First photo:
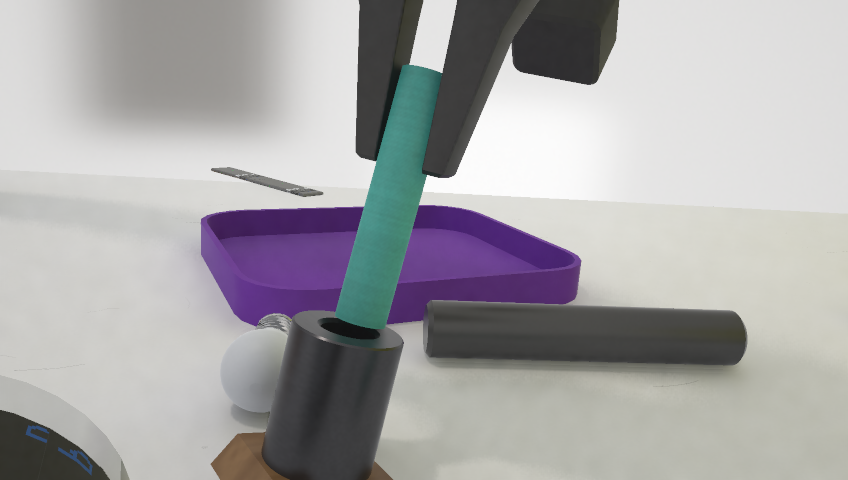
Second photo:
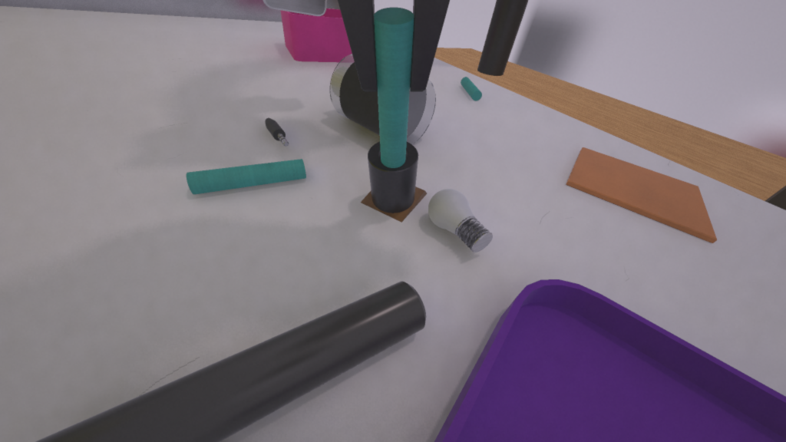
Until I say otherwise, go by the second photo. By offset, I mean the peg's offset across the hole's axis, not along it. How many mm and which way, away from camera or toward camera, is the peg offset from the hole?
4.6 mm toward the camera.

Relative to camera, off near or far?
Near

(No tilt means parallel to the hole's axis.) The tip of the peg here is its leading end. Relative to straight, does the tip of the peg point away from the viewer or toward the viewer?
away

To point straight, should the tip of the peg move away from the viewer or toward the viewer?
toward

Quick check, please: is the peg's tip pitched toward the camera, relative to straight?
No
